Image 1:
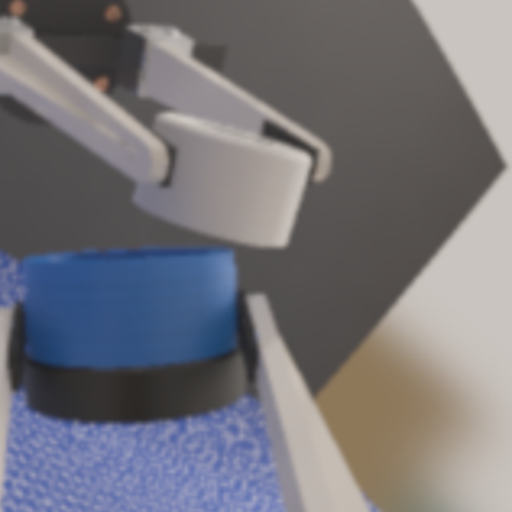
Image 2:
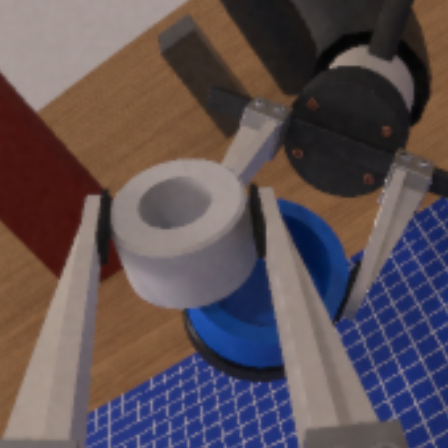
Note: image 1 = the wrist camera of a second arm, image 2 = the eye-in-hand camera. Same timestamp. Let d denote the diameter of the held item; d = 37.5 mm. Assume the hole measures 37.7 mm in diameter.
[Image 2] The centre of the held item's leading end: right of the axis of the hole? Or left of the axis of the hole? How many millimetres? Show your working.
Leading end at (191, 257), hole at (267, 266)
Gap along the axis ≈ 6.7 mm
Pushed straight in, it lands at (191, 267)
Its miss has a component of 75.3 px left
Scale that way ≈ 3.45 px/mm
Offset = 75.3 / 3.45 = 21.8 mm
So: 21.8 mm left

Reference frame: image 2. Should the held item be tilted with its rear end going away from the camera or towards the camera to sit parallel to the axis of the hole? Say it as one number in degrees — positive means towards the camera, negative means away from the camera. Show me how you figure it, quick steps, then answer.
Leading end at (191, 257)
20 mm back along its center line: (175, 205)
If it were straight, that would be at (191, 222)
The difference has a component of 17.6 px away from the camera
At about 3.33 px/mm, that's 17.6 / 3.33 = 5.3 mm
Its rear end leans asin(5.3 / 20) = 15° that way, so its leading end points towards the camera
So: 15

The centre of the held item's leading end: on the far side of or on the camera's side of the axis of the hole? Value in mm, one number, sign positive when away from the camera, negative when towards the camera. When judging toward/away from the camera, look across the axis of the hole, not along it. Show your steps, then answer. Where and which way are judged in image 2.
Image 2: leading end at (191, 257), hole at (267, 266)
Image 1: leading end at (209, 220), hole at (127, 254)
Let g be the gap along the axis, d the offset away from image 2's camera, and s the offset to the right in image 2
s ≈ -21.8 mm
In image 2 it looks -1.5 mm out along the axis: 0.45 g + 0.89 d + 0.11 s = -1.5
In image 1 it looks 7.2 mm out along the axis: 1.0 g - 0.05 d - 0.02 s = 7.2
Solving: g = 6.6 mm, d = -2.4 mm
So: -2.4

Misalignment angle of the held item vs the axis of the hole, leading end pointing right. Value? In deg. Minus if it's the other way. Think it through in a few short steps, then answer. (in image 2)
Leading end at (191, 257)
20 mm back along its center line: (175, 205)
If it were straight, that would be at (191, 222)
The difference has a component of 17.5 px left
At about 3.84 px/mm, that's 17.5 / 3.84 = 4.6 mm
Its rear end leans asin(4.6 / 20) = 13° that way, so its leading end points right
So: 13
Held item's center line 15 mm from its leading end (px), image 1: (227, 159)
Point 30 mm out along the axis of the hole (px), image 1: (121, 121)
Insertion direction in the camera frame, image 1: [0.04, 1.00, 0.07]
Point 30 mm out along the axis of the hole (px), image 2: (277, 214)
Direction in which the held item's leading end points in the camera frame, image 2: [0.19, 0.77, 0.61]
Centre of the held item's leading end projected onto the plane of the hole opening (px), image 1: (211, 248)
